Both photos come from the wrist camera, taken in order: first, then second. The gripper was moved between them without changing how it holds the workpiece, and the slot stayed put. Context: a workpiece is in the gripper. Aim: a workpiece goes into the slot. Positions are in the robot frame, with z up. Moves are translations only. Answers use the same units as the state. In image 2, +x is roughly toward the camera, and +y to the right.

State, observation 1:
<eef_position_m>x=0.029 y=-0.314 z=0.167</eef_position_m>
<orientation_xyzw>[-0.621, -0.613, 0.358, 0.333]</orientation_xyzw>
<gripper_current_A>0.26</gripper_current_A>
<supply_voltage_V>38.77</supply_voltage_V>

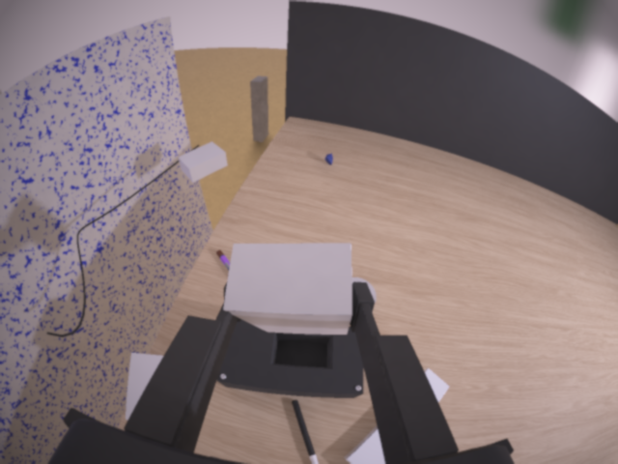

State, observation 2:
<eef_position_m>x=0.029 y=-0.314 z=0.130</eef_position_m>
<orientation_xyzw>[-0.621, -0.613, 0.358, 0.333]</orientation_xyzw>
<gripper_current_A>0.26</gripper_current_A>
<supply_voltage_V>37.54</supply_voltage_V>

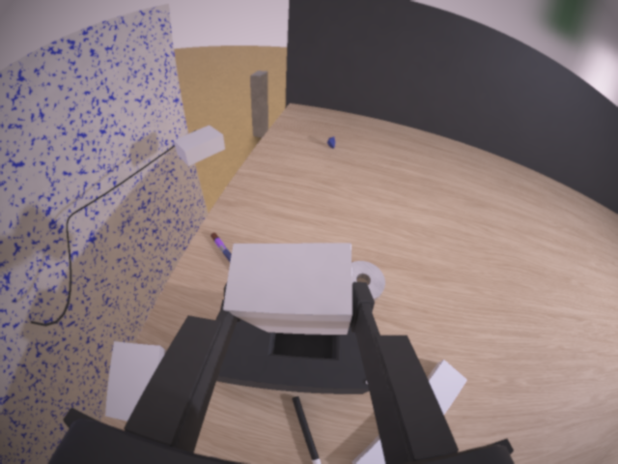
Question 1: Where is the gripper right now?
x=0.029 y=-0.314 z=0.130

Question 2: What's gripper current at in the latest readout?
0.26 A

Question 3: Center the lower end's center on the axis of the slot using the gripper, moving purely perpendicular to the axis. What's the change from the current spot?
x=0.002 y=0.001 z=0.000

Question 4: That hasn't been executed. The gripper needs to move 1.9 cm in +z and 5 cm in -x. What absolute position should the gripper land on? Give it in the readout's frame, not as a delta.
x=-0.021 y=-0.314 z=0.149

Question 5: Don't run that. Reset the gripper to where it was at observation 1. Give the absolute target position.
x=0.029 y=-0.314 z=0.167
